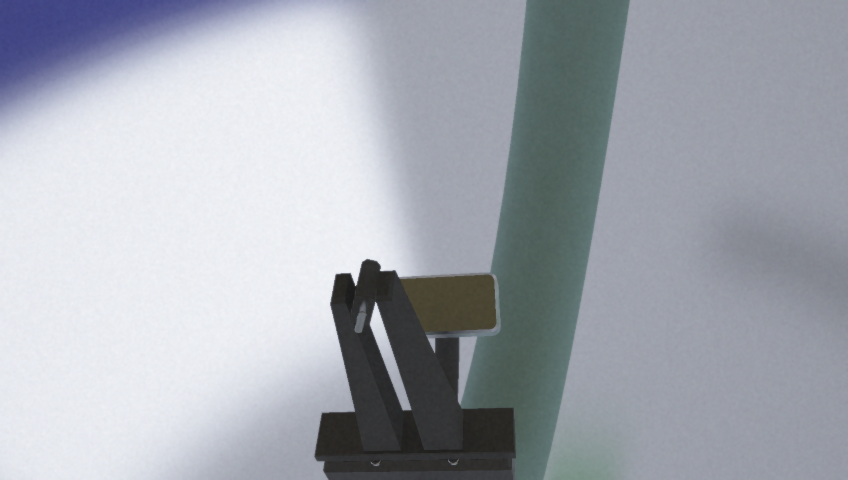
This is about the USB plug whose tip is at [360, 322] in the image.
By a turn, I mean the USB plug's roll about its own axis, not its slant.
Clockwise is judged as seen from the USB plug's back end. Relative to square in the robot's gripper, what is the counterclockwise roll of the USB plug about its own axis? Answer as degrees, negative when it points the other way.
21
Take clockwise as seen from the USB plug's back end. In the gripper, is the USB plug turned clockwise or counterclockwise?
counterclockwise
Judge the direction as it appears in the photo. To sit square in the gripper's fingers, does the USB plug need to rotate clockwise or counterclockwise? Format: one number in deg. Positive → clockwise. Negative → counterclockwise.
-21
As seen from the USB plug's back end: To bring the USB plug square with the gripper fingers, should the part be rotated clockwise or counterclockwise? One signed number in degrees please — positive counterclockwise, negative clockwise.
-21
